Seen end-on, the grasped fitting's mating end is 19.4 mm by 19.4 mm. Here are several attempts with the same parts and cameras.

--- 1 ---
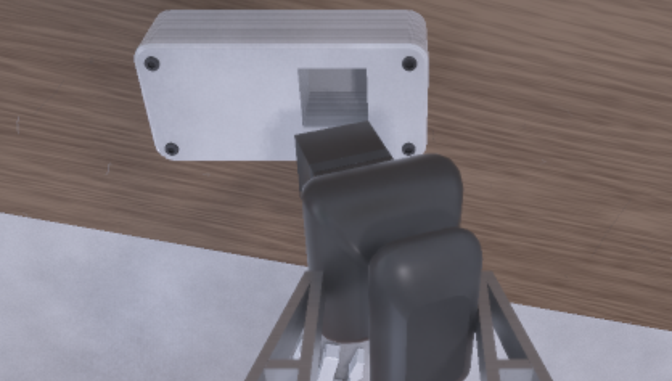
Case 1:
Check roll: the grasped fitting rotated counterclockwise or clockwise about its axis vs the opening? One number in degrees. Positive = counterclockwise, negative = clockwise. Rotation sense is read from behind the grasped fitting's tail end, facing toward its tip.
-1
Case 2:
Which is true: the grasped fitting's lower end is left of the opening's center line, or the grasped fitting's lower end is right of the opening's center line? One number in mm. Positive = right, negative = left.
1.7
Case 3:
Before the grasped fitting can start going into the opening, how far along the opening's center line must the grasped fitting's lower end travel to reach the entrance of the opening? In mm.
31.7 mm

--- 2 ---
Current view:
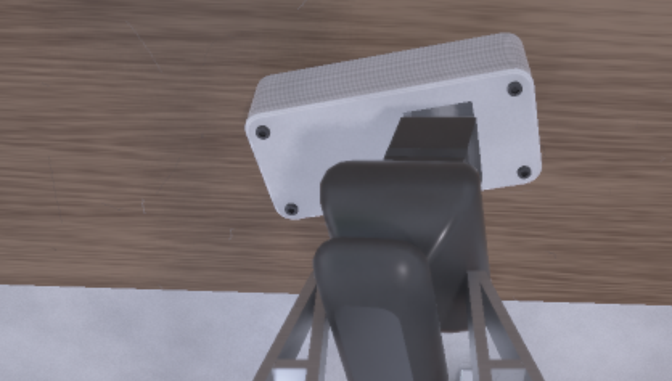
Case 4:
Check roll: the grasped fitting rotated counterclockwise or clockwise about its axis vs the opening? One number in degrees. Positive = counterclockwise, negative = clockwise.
-3
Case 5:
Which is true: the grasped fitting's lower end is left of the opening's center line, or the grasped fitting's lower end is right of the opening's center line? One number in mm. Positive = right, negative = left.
-0.1
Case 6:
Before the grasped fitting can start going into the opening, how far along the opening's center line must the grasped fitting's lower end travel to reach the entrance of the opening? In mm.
21.4 mm

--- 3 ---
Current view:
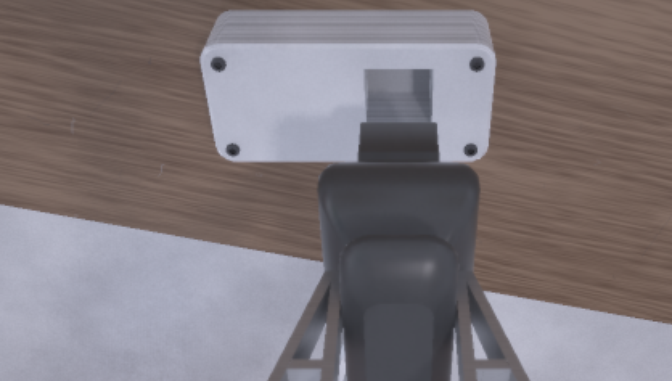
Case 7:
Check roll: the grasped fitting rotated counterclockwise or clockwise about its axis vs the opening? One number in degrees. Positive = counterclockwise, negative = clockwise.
0
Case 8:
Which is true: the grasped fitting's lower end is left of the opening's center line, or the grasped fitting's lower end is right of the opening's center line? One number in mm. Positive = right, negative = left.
0.0
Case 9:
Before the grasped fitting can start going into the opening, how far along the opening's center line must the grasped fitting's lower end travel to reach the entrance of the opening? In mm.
27.3 mm

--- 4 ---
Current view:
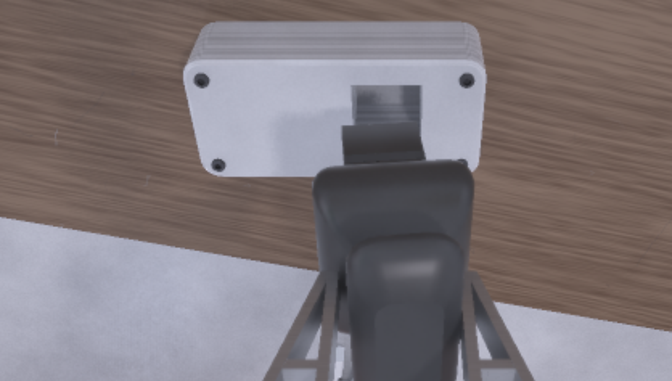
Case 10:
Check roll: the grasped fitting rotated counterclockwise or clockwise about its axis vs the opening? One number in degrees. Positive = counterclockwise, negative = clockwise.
0
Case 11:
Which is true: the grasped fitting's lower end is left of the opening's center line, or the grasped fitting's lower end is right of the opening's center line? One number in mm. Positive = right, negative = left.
-1.7
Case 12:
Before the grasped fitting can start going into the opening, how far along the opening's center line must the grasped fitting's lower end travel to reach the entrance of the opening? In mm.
20.3 mm

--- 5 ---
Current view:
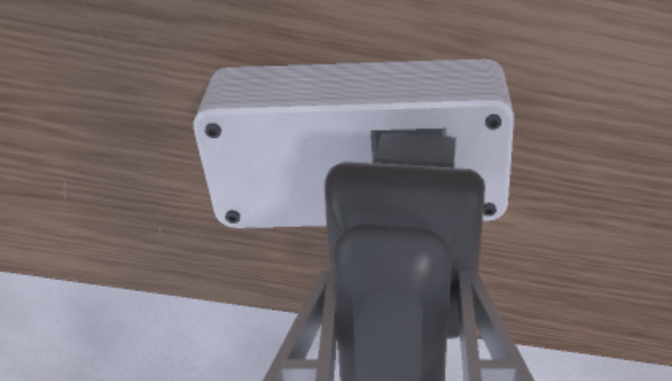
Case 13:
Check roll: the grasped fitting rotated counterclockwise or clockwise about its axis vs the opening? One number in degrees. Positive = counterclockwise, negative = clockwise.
-2
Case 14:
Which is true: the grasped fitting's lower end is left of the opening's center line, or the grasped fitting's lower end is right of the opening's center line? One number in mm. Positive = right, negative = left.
2.4
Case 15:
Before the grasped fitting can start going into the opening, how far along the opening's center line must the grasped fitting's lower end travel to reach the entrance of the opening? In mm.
2.8 mm

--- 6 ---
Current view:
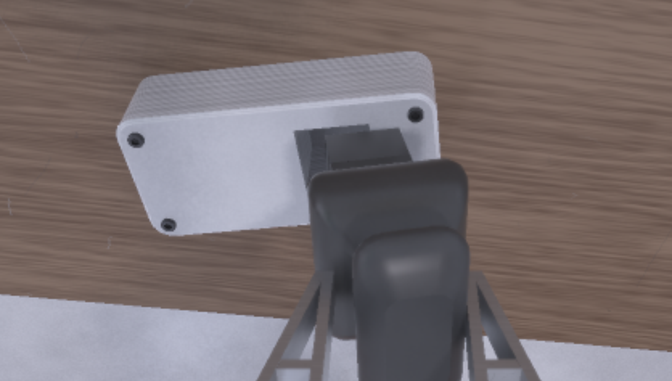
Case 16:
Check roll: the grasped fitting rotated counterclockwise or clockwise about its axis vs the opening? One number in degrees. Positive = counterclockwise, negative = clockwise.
-5
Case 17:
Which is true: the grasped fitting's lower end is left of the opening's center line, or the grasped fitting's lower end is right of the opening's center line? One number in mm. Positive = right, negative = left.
6.9
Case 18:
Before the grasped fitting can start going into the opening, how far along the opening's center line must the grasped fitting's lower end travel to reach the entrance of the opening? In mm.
2.3 mm

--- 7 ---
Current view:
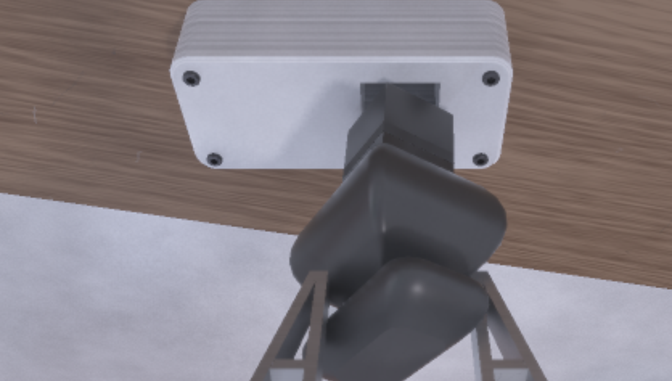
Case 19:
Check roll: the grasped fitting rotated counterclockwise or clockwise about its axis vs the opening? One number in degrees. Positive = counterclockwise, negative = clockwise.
-32
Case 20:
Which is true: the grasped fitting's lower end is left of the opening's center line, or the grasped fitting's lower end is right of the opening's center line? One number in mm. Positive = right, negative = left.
0.0
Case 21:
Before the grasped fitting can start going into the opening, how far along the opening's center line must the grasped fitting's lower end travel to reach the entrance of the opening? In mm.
3.0 mm

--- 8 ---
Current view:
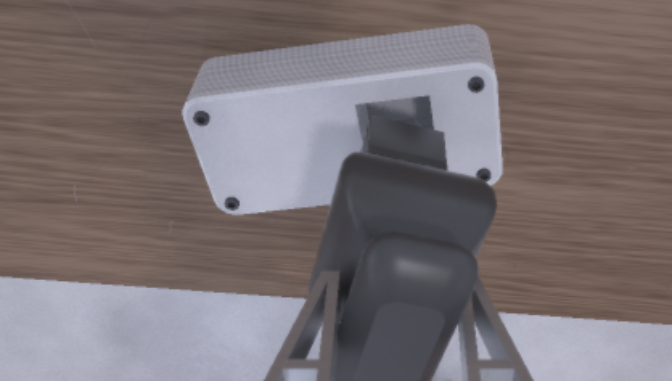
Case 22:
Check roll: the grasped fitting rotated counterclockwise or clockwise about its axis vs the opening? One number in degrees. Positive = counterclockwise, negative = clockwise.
-23
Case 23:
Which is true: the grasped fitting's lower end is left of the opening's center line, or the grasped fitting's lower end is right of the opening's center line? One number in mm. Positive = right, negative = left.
0.2
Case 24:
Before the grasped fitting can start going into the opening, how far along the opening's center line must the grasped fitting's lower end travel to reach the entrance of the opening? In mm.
7.3 mm
